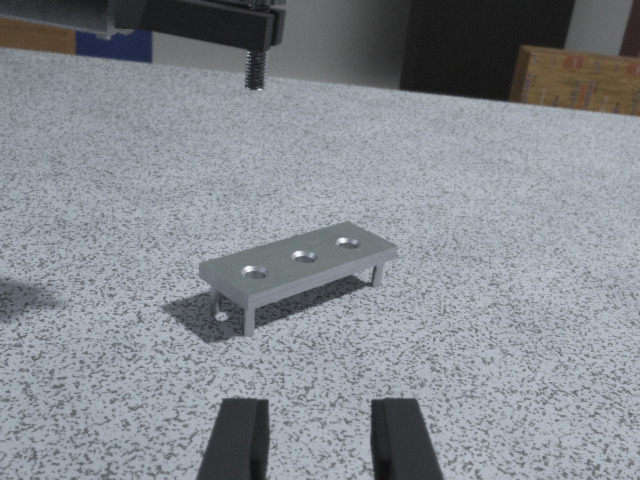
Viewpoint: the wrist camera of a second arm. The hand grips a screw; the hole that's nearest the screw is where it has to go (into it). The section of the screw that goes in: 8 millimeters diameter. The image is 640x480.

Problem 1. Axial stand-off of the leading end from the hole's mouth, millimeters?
75.5 mm

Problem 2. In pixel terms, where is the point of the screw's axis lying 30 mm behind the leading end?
(259, 4)

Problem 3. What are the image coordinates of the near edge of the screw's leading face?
(254, 90)

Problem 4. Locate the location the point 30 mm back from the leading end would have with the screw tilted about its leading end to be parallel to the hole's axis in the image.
(259, 4)

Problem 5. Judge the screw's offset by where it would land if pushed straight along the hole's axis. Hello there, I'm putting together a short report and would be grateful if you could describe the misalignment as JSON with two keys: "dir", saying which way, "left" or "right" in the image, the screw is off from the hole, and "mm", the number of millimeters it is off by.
{"dir": "left", "mm": 5.0}

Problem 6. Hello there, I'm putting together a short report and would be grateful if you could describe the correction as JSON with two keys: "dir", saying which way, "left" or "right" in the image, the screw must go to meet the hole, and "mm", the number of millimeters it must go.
{"dir": "right", "mm": 5.0}

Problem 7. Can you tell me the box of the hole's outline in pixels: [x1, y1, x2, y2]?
[244, 267, 265, 277]

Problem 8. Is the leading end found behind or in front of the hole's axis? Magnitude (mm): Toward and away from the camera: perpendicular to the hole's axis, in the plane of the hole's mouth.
behind, 3.4 mm

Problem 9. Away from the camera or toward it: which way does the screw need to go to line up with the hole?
toward

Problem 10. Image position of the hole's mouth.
(255, 272)

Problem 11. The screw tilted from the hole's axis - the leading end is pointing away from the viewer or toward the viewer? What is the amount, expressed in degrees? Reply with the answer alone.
0°

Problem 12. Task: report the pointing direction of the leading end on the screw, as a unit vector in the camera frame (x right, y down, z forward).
[-0.10, 0.91, 0.41]

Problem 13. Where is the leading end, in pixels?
(254, 88)

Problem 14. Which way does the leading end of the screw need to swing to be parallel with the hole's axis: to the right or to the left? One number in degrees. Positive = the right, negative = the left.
0
